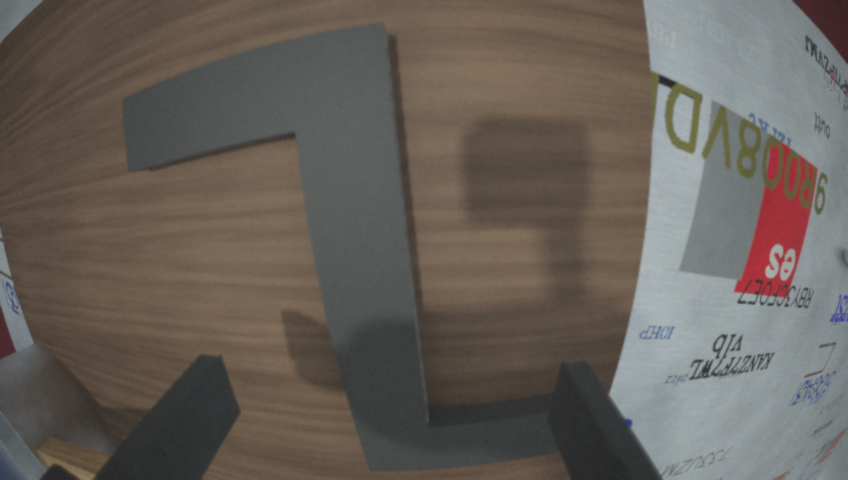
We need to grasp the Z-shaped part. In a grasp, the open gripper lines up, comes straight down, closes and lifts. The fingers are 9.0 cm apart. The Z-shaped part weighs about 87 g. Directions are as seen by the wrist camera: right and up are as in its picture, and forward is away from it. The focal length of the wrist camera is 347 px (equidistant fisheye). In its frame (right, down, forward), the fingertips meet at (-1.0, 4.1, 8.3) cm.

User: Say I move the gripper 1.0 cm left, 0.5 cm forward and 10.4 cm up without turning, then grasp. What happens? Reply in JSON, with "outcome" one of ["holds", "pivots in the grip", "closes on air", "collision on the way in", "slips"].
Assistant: {"outcome": "collision on the way in"}

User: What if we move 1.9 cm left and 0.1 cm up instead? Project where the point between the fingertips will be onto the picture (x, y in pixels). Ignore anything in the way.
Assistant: (315, 393)
